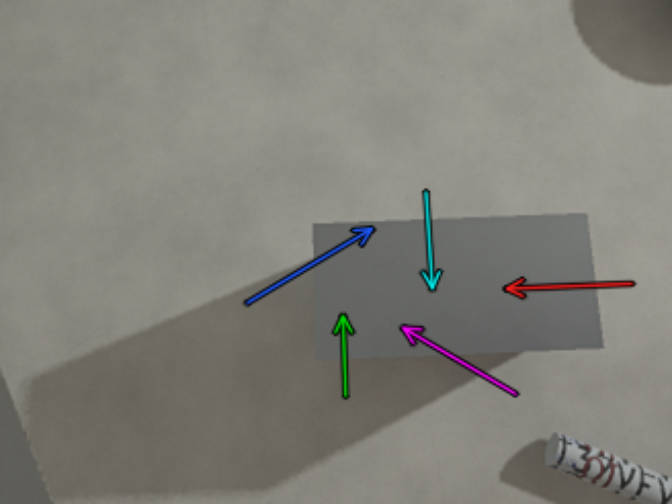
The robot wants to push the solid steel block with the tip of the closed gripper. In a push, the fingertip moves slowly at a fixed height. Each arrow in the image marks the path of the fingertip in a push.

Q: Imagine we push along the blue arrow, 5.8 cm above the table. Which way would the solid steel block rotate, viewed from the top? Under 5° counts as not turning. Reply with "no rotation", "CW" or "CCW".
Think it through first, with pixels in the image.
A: The push goes from [247, 302] to [371, 229].
In the image, it goes mostly right.
The center of mass is at [440, 292]. Projected to the push's height, it's at [445, 289].
The push's line passes above the center of mass.
Pushing right, above the center of mass, turns it clockwise.
Answer: CW
